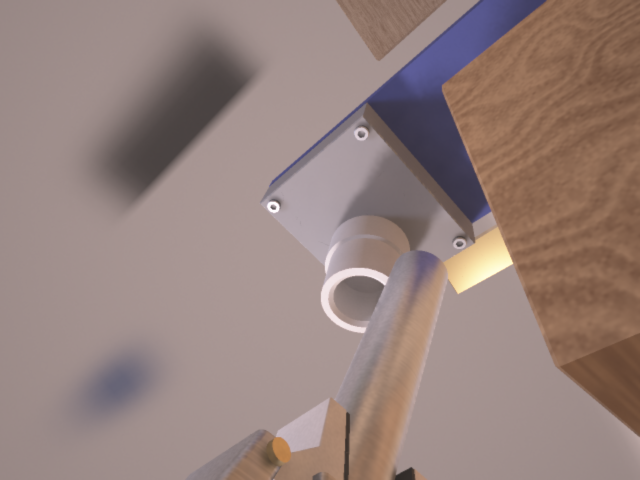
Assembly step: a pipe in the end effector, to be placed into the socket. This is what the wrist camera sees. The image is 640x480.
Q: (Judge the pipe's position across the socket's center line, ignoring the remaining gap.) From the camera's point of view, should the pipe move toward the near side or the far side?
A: Toward the far side.

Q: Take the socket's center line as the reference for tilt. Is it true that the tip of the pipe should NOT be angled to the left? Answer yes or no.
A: no

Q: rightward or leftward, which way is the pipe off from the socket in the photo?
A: rightward

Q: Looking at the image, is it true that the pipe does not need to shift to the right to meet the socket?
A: Yes
